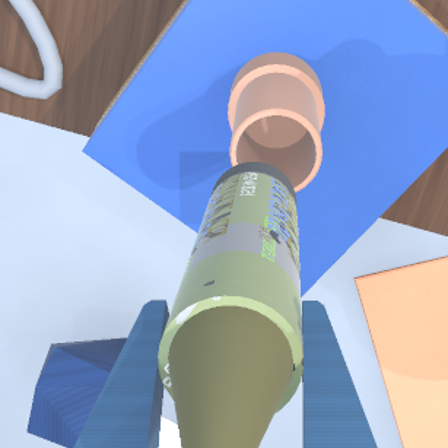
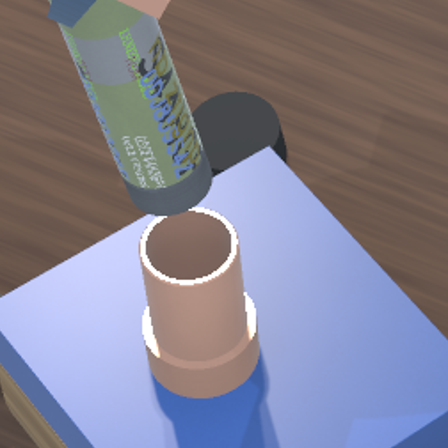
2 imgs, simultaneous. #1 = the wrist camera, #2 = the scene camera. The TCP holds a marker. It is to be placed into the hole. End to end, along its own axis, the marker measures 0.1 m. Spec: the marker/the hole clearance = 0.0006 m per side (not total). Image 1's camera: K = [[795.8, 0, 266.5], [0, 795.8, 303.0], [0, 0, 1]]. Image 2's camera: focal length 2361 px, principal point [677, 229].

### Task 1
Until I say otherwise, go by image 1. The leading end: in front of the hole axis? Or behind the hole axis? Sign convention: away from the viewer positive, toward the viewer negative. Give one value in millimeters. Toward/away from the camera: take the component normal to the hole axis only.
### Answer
0.2
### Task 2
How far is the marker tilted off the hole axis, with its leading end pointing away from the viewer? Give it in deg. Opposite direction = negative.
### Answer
9
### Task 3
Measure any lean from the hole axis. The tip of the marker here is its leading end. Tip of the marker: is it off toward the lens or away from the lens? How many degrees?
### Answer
Away from the lens, 9°
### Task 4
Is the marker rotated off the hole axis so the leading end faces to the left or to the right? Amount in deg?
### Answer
Right, 1°
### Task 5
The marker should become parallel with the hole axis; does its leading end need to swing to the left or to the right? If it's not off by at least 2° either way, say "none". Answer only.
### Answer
none
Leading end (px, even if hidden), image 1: [253, 203]
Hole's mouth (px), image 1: [276, 154]
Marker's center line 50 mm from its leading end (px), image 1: [240, 298]
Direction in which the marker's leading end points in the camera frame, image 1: [0.02, -0.38, 0.92]
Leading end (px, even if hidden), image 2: [172, 186]
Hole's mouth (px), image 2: [188, 245]
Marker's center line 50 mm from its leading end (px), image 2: [107, 20]
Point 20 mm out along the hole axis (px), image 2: [180, 188]
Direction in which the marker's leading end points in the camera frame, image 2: [0.07, 0.60, 0.80]
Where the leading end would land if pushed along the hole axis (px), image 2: [182, 261]
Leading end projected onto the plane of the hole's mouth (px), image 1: [257, 154]
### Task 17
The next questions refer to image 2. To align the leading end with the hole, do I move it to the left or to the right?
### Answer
Right
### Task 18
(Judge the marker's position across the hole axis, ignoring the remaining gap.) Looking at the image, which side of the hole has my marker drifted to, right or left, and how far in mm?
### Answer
Left, 1.7 mm
